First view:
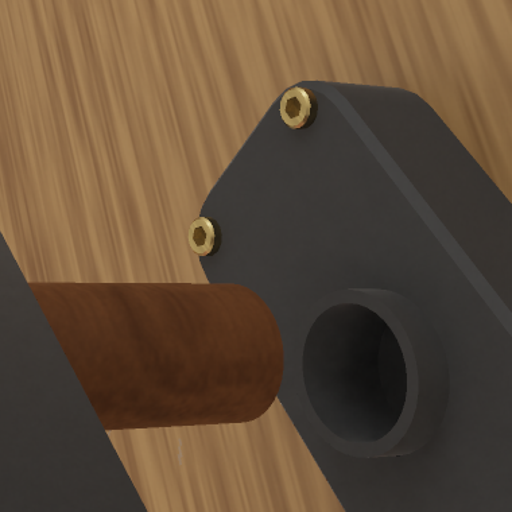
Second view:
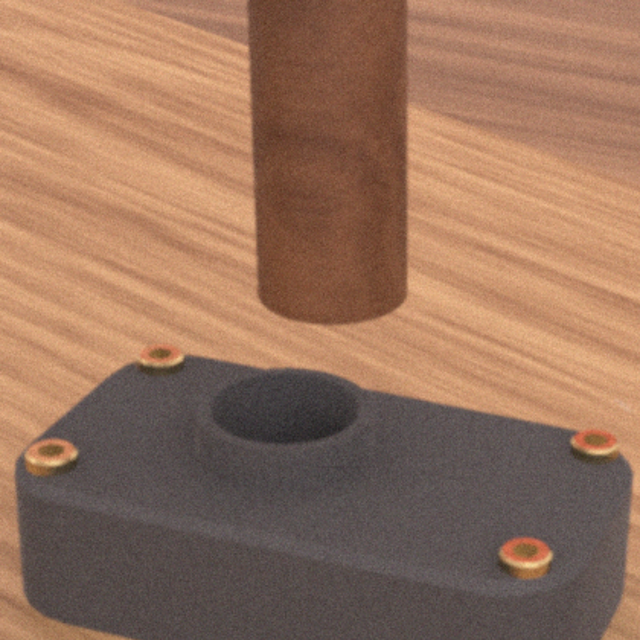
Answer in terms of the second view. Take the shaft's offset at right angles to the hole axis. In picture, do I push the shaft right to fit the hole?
No
